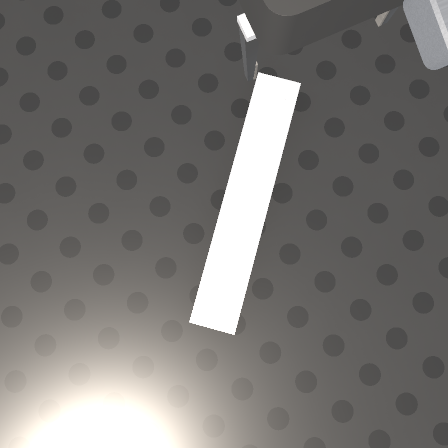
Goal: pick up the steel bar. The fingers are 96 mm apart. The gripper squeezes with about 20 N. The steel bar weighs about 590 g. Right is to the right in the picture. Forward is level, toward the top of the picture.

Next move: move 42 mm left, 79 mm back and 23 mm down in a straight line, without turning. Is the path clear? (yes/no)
no
